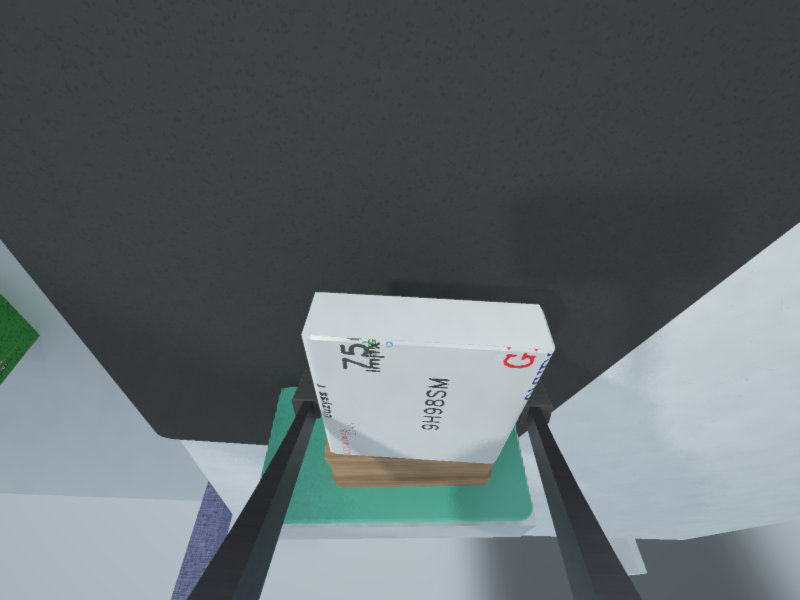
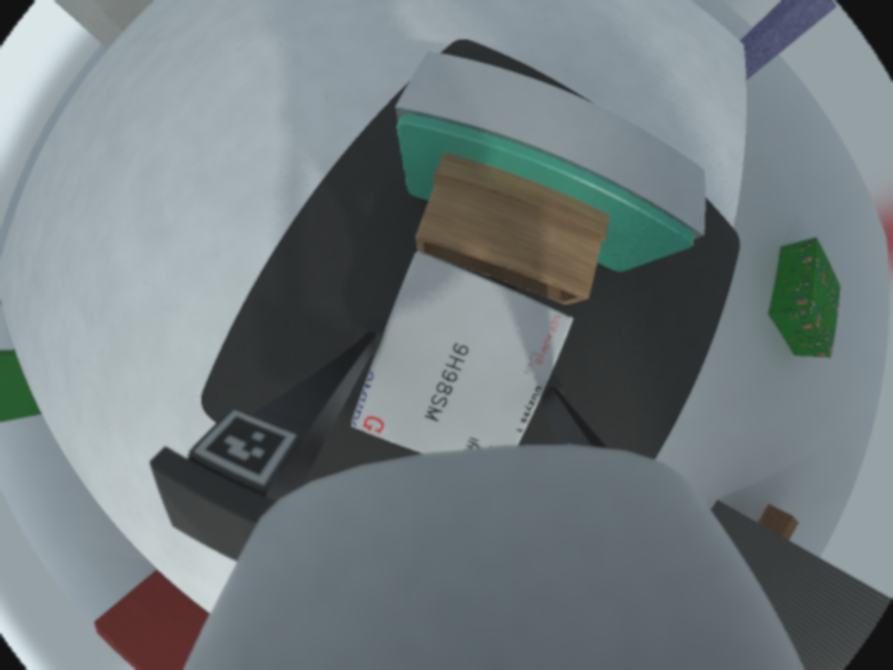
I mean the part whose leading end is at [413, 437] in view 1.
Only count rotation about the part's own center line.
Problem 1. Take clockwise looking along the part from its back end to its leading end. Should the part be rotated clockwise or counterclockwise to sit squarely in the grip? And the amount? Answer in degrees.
0 degrees
